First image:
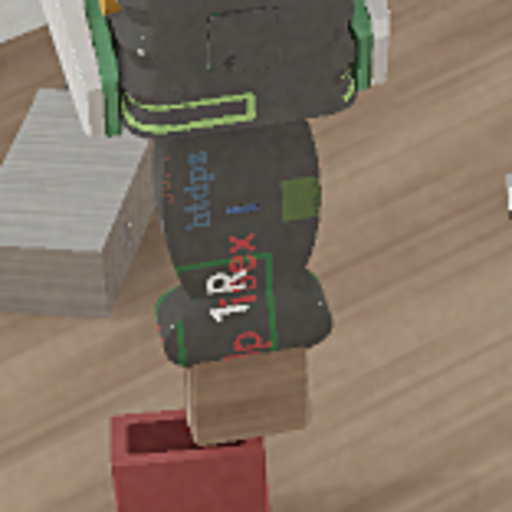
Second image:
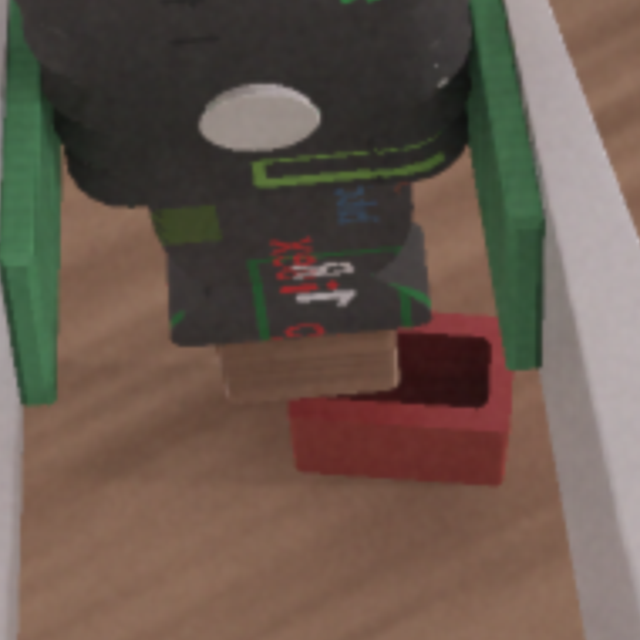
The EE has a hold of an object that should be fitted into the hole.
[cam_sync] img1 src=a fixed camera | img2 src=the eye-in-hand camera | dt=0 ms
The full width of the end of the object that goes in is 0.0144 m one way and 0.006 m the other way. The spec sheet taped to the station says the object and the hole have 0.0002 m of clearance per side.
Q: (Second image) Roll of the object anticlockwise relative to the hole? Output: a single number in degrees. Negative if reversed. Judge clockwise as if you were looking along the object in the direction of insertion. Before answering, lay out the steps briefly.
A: Across its lower end, its midline runs from (229, 372) to (392, 358)
Matched to the hole, that would run from (229, 360) to (392, 369)
So it's rolled about 9° anticlockwise
Answer: 9
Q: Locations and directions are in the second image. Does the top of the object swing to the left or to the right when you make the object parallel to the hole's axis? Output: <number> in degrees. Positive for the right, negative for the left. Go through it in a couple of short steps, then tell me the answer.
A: Lower end at (311, 365)
50 mm back along its center line: (264, 80)
If it were straight, that would be at (285, 118)
The difference has a component of 19.6 px to the left
At about 15.12 px/mm, that's 19.6 / 15.12 = 1.3 mm
Its top leans asin(1.3 / 50) = 1° that way, so its lower end points to the right
Answer: 1
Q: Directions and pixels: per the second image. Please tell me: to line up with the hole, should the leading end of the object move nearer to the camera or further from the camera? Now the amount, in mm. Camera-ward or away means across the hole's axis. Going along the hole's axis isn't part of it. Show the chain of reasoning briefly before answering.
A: The second image: lower end at (311, 365), hole at (401, 367)
The first image: lower end at (248, 422), hole at (186, 434)
Let g be the gap along the axis, d the offset away from the second image's camera, and s the offset to the right in the second image
s ≈ -7.6 mm
In the second image it looks 0.1 mm out along the axis: 0.32 g + 0.95 d + 0.05 s = 0.1
In the first image it looks 0.5 mm out along the axis: 0.79 g - 0.61 d - 0.05 s = 0.5
Solving: g = 0.4 mm, d = 0.4 mm
Answer: 0.4 mm nearer
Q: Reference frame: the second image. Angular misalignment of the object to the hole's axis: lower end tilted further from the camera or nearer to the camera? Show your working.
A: Lower end at (311, 365)
50 mm back along its center line: (264, 80)
If it were straight, that would be at (285, 118)
The difference has a component of 39.0 px further from the camera
At about 13.71 px/mm, that's 39.0 / 13.71 = 2.8 mm
Its top leans asin(2.8 / 50) = 3° that way, so its lower end points nearer to the camera
Answer: nearer
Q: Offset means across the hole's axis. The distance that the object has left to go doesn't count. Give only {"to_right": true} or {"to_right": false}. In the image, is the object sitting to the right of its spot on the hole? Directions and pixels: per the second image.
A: {"to_right": false}
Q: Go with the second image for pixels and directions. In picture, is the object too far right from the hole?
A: No
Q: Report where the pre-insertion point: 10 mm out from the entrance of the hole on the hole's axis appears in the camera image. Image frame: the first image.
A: (180, 368)
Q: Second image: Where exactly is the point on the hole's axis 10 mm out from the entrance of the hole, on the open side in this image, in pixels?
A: (401, 326)
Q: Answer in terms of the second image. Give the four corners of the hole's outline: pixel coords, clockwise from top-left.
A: (317, 325), (492, 337), (488, 409), (310, 397)
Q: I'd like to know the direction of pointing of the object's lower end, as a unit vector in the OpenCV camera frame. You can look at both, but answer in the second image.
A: [0.07, 0.48, 0.87]
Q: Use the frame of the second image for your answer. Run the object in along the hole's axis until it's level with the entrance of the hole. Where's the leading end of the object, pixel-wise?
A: (311, 367)
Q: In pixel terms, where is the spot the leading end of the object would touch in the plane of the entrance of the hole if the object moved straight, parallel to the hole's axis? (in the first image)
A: (248, 425)
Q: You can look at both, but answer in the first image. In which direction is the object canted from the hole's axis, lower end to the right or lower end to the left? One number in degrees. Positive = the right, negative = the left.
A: -2
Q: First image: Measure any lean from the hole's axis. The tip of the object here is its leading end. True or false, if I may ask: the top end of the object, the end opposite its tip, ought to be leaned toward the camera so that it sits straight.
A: False
